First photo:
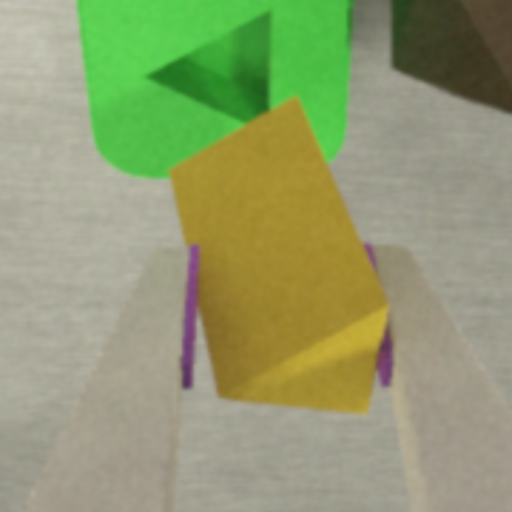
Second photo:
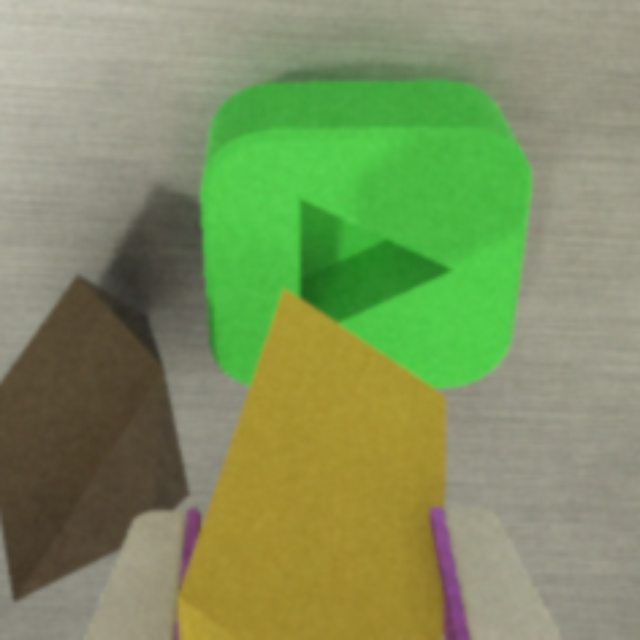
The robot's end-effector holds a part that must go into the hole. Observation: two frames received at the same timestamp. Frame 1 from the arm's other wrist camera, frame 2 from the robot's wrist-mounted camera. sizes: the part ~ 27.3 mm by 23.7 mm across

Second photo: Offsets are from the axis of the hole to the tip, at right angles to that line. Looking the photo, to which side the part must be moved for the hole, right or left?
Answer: Right

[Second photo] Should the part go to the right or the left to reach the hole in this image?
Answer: The right

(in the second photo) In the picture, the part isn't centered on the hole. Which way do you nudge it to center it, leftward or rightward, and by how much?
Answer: Rightward, 4 mm

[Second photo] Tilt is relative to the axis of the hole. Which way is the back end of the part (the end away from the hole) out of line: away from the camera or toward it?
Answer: Toward it

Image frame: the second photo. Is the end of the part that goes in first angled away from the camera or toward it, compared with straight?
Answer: away

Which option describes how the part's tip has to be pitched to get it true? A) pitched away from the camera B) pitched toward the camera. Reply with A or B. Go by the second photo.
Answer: B

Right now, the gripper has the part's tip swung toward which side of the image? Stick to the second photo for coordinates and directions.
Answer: Right

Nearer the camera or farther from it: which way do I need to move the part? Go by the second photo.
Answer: Farther from it.

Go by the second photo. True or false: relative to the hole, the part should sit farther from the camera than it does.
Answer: True
